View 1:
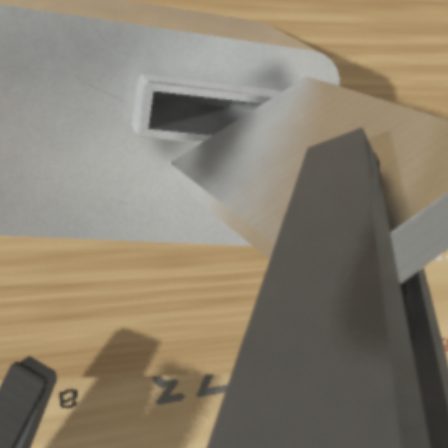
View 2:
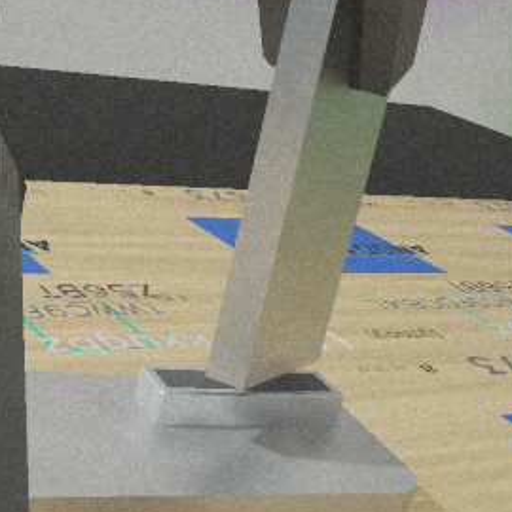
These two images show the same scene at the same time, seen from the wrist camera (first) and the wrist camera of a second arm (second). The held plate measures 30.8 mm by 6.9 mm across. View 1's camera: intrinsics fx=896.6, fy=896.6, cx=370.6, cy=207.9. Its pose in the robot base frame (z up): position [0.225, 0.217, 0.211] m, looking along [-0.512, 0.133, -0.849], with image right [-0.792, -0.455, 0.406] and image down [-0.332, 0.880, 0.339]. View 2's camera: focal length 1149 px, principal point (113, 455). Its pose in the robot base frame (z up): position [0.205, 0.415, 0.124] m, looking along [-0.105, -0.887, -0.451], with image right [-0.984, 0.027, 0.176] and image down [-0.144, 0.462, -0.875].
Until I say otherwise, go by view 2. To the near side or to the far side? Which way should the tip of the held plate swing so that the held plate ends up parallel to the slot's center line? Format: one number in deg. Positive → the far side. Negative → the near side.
+6
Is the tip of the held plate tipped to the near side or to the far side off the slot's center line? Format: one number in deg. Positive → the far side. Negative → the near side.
-6
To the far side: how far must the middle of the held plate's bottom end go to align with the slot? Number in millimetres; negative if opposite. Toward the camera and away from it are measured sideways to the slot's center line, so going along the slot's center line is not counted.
+0.4
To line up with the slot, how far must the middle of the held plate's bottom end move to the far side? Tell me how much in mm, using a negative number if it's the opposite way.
+0.4
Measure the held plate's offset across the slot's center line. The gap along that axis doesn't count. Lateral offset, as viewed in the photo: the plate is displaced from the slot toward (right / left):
Right
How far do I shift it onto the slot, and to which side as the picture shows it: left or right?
3.0 mm to the left
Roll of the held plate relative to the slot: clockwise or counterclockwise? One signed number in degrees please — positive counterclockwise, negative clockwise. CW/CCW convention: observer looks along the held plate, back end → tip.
+37
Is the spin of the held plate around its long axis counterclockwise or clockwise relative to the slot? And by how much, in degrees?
Counterclockwise, 37°
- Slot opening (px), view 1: (233, 118)
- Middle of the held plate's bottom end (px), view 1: (248, 133)
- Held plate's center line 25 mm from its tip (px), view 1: (300, 161)
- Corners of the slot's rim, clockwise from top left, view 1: (153, 90), (312, 109), (305, 144), (148, 129)
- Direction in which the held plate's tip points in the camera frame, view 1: [-0.46, -0.25, 0.85]
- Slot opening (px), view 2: (244, 380)
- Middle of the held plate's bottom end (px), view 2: (265, 369)
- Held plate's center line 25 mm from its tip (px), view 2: (301, 223)
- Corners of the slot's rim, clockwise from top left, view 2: (152, 368), (313, 373), (332, 391), (168, 387)
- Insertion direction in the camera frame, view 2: [-0.18, 0.88, 0.45]
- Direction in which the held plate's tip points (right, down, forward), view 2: [-0.19, 0.92, 0.36]
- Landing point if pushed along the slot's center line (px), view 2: (260, 385)
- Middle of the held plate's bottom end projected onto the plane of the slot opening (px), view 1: (243, 129)
